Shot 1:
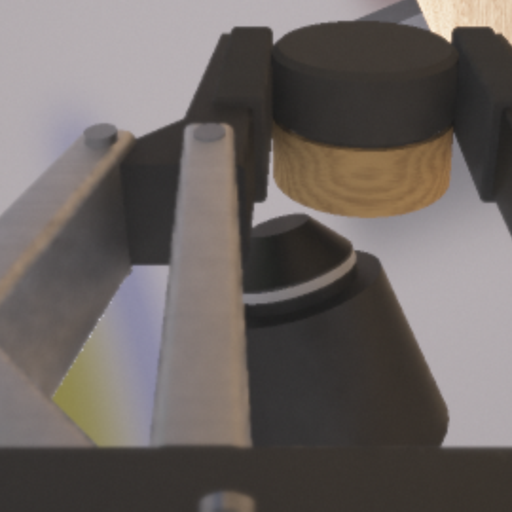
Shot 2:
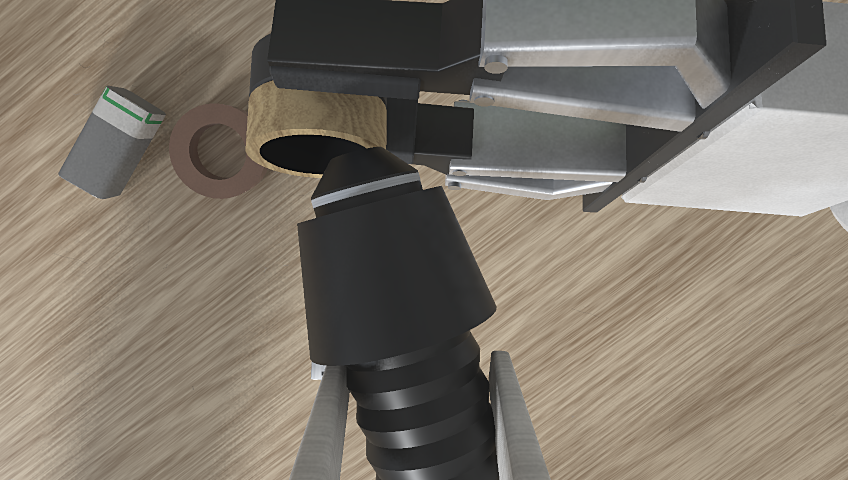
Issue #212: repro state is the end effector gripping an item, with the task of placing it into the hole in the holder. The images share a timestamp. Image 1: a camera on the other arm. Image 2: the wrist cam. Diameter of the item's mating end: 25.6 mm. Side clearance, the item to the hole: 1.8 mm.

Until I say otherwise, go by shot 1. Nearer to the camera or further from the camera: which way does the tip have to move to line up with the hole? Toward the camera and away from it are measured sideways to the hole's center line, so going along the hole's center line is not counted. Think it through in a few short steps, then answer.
Shot 1: tip at [278, 224], hole at [360, 171]
Shot 2: tip at [356, 153], hole at [317, 156]
Let g be the gap along the axis, d the offset away from shot 1's camera, and s the offset to the right in shot 1
s ≈ -16.3 mm
In shot 1 it looks 10.7 mm out along the axis: 0.89 g - 0.46 d - 0.03 s = 10.7
In shot 2 it looks 8.9 mm across the axis (right is positive): -0.98 d + 0.17 s = 8.9
Solving: g = 5.3 mm, d = -11.9 mm
Answer: further

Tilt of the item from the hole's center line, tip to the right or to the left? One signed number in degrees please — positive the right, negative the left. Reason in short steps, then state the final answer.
Tip at [278, 224]
30 mm back along its center line: [317, 373]
If it were straight, that would be at [279, 353]
The difference has a component of 39.5 px to the right
At about 5.02 px/mm, that's 39.5 / 5.02 = 7.9 mm
Its back end leans asin(7.9 / 30) = 15° that way, so its tip points to the left
Answer: -15

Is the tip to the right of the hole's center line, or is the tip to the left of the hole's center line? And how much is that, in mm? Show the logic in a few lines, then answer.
Tip at [278, 224], hole at [360, 171]
Gap along the axis ≈ 5.4 mm
Pushed straight in, it lands at [277, 199]
Its miss has a component of 82.6 px to the left
Scale that way ≈ 5.08 px/mm
Offset = 82.6 / 5.08 = 16.3 mm
Answer: 16.3 mm left

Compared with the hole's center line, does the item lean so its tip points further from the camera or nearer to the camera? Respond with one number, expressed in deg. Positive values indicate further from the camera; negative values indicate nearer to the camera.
15
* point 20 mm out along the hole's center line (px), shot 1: [358, 256]
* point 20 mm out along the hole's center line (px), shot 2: [314, 230]
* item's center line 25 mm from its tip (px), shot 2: [384, 257]
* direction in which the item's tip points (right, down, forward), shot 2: [-0.25, -0.96, -0.07]
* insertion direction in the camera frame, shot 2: [0.00, -0.98, 0.21]
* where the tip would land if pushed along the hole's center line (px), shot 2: [357, 131]

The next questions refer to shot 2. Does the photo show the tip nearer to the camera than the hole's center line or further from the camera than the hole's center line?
nearer

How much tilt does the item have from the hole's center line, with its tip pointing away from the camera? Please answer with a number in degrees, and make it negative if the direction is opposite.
-14

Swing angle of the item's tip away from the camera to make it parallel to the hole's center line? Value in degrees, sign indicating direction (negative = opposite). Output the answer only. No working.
14

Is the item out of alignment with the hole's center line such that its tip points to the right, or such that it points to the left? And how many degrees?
17 deg left

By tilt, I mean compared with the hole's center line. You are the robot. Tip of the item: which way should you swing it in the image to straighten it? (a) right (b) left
a
